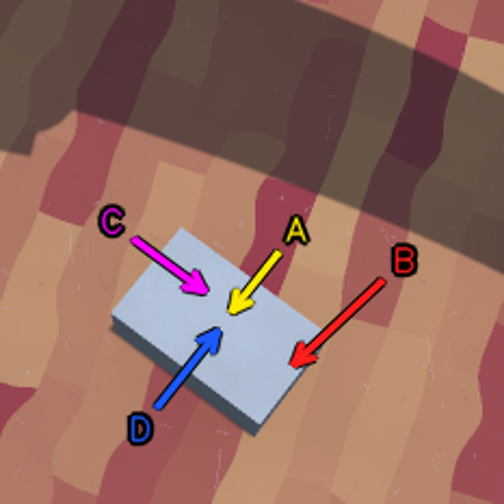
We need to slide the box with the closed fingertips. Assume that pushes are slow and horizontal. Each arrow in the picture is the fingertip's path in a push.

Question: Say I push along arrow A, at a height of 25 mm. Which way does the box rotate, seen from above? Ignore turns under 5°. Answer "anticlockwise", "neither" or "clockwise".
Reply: neither
